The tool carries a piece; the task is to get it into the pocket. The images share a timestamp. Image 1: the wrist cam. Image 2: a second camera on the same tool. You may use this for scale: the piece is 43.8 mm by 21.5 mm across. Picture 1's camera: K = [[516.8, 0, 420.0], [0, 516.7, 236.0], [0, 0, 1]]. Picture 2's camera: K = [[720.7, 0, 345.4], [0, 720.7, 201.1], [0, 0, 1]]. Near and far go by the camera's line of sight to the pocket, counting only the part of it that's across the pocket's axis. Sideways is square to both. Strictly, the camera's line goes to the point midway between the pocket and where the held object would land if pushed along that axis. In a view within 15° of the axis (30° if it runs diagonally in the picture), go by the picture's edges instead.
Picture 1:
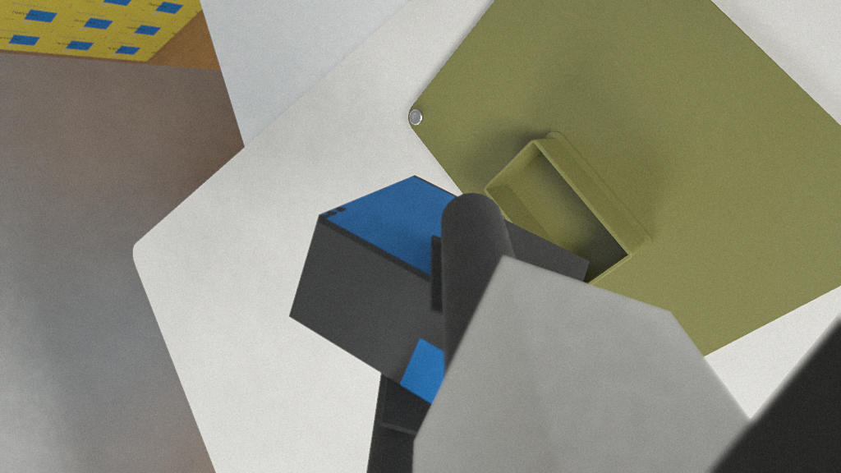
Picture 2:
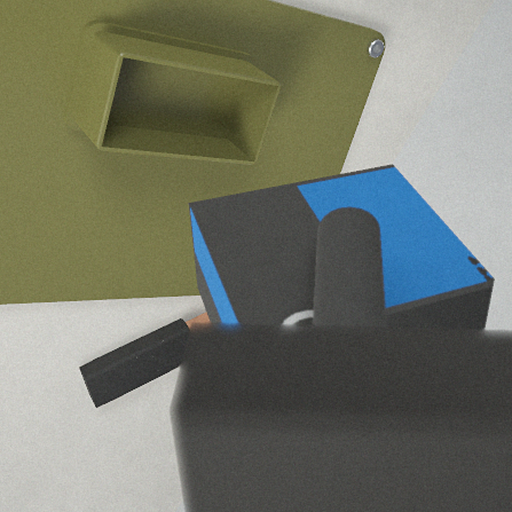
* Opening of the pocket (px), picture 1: [552, 219]
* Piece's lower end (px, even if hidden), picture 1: [481, 255]
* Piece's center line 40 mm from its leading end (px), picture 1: [413, 327]
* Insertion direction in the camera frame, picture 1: [0.57, -0.19, 0.80]
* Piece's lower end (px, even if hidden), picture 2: [294, 223]
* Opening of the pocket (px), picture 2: [195, 114]
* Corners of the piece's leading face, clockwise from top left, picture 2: [192, 203], [387, 166], [381, 239], [200, 281]
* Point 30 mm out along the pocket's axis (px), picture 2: [249, 161]
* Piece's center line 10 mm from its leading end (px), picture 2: [311, 250]
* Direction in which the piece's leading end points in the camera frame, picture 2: [-0.38, -0.53, 0.76]
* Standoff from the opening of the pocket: 55.0 mm
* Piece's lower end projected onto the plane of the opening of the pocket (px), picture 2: [185, 125]
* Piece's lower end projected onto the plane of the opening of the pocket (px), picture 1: [563, 217]

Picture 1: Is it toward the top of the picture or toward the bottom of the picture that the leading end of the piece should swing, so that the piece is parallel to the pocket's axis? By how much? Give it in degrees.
Down, 9°

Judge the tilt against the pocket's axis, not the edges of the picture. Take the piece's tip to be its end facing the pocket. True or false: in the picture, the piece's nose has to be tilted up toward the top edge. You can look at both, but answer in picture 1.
False

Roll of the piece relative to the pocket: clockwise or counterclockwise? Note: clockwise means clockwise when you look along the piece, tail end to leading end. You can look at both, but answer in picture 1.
Counterclockwise

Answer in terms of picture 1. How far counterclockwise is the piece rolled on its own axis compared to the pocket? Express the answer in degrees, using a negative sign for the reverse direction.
22

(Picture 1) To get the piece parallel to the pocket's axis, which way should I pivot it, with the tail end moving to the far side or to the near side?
Far side

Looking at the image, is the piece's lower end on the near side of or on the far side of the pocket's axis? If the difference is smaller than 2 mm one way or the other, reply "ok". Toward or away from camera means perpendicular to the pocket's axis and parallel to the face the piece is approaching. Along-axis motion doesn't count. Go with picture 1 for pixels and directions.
Near side
